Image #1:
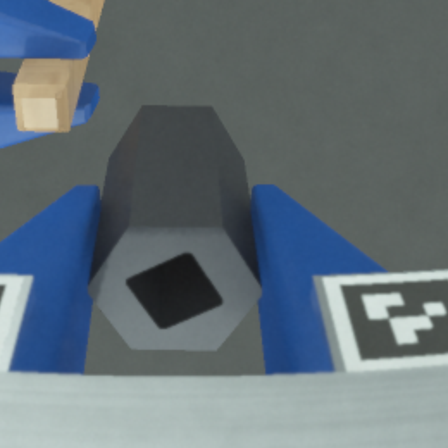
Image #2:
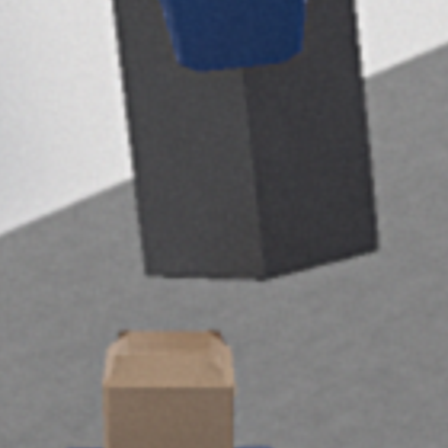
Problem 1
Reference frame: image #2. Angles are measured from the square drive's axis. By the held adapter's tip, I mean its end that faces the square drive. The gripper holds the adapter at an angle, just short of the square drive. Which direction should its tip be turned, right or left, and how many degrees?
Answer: Left, 6 degrees

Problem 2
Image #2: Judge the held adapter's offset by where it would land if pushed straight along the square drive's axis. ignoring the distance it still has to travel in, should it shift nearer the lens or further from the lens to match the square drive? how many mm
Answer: nearer the lens, 23.6 mm

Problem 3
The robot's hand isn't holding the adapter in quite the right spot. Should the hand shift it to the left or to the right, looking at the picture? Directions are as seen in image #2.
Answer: It should shift it to the left.

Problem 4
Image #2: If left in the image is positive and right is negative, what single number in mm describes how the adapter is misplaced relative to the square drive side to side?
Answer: -7.4 mm
